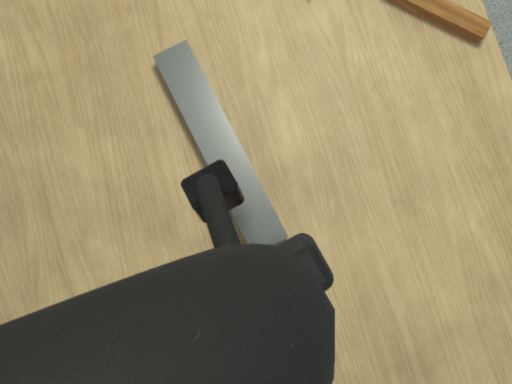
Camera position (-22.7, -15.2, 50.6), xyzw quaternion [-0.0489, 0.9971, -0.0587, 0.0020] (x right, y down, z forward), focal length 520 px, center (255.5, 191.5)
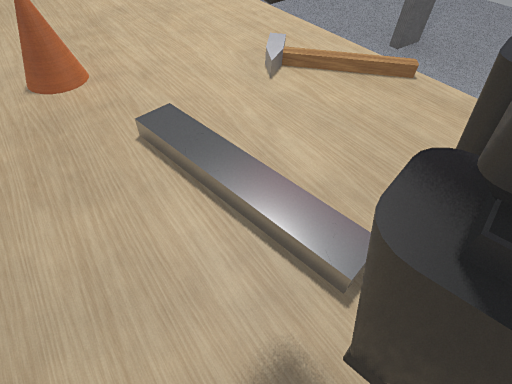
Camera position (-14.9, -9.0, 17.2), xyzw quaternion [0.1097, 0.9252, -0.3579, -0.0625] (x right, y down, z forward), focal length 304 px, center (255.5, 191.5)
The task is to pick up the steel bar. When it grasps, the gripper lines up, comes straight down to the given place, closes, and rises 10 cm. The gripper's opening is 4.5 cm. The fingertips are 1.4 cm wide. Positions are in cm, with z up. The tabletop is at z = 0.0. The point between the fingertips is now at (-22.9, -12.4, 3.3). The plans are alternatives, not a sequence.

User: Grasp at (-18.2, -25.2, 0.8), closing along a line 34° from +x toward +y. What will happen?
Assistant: It's held firmly, and lifts cleanly.

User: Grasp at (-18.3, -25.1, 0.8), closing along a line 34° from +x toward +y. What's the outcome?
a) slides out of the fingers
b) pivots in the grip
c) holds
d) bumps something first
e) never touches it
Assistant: c

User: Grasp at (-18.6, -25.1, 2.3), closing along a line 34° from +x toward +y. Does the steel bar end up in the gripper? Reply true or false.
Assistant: false

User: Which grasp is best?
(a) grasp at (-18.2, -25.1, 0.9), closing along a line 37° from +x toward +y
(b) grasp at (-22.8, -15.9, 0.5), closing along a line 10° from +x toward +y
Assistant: (a)

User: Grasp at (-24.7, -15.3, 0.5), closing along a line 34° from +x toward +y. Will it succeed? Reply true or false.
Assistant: false

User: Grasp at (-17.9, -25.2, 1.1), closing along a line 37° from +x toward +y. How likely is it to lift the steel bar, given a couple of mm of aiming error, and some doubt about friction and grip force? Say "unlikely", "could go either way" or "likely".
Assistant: could go either way

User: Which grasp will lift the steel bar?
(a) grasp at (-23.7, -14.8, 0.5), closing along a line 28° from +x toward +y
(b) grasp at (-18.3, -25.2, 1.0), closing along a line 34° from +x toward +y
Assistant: (b)

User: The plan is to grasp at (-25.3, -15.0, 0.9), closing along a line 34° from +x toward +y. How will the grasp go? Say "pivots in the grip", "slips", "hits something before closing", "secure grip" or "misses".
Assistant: misses

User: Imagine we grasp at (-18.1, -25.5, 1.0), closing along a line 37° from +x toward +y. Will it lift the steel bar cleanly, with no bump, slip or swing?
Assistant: Yes
